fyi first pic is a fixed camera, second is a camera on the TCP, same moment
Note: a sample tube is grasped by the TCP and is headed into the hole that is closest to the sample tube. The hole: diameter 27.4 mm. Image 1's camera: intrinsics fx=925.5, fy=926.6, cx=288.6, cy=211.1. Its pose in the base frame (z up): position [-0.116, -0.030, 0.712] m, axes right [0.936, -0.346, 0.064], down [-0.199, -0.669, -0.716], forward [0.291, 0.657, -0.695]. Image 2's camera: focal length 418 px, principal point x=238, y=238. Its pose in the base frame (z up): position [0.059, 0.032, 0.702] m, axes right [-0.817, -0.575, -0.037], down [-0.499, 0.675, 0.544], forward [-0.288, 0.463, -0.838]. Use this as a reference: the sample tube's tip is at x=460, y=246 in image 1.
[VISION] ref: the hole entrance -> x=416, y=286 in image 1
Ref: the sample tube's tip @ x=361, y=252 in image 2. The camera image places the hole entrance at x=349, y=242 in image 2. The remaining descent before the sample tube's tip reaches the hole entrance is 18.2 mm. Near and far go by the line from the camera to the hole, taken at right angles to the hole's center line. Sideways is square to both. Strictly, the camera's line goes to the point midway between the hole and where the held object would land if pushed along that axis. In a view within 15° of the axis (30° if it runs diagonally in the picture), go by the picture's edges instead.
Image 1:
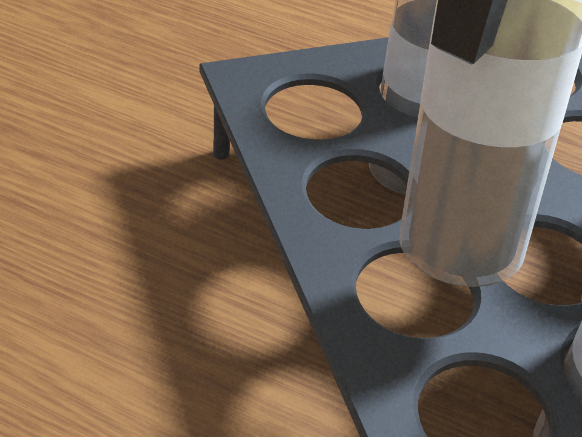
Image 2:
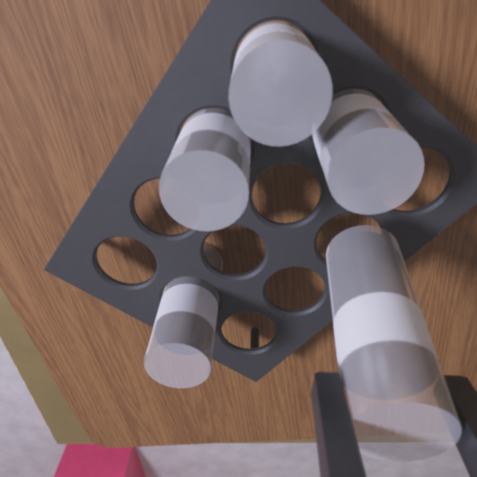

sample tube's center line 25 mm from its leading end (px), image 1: x=481, y=150
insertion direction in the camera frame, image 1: [-0.06, 0.72, 0.70]
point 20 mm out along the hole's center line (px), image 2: x=359, y=271
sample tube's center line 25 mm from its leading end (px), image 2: x=372, y=300
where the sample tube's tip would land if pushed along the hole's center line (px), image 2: x=352, y=227
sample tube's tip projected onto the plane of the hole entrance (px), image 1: x=445, y=302

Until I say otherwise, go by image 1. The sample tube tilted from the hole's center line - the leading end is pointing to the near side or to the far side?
near side

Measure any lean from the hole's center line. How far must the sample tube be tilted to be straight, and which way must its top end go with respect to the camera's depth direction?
4.4 degrees, top end toward the camera

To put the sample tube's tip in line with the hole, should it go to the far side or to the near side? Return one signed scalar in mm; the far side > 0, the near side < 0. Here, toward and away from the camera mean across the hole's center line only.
2.3

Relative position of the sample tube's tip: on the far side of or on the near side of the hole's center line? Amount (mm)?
2.3 mm to the near side
